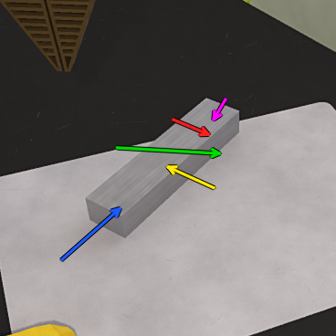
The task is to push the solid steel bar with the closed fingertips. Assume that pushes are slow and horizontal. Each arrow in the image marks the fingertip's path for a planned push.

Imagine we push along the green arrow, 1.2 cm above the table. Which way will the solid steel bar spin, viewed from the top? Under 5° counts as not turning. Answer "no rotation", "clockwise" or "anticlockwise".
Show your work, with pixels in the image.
The push goes from [117, 147] to [219, 153].
In the image, it goes mostly right.
The center of mass is at [169, 162].
The push's line passes above the center of mass.
Pushing right, above the center of mass, turns it clockwise.
Answer: clockwise
